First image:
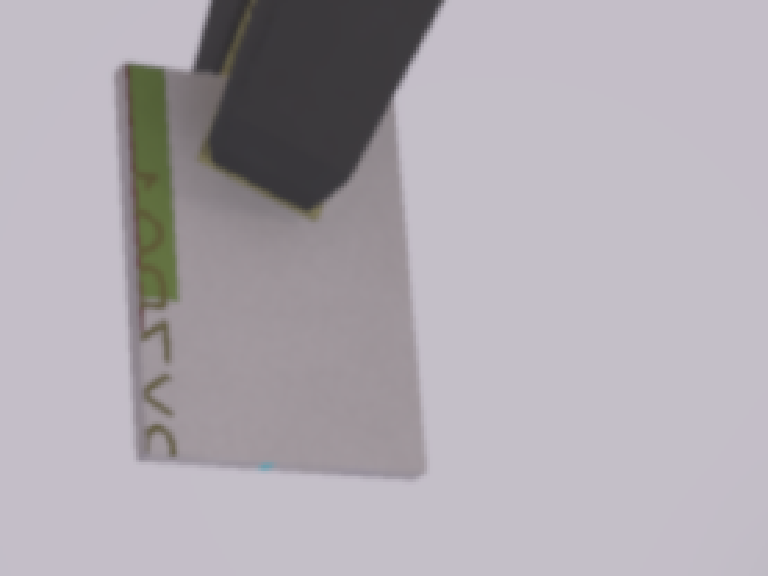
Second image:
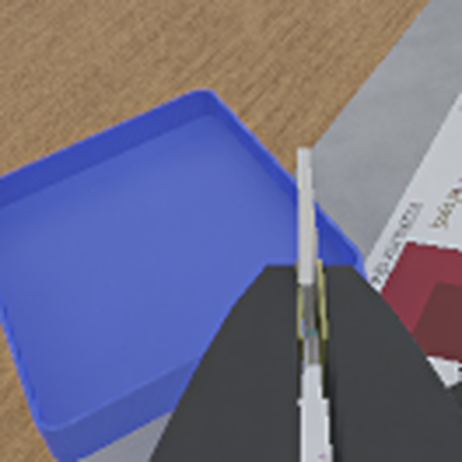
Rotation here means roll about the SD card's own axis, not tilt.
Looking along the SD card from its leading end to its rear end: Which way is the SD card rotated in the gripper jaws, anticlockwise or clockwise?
clockwise
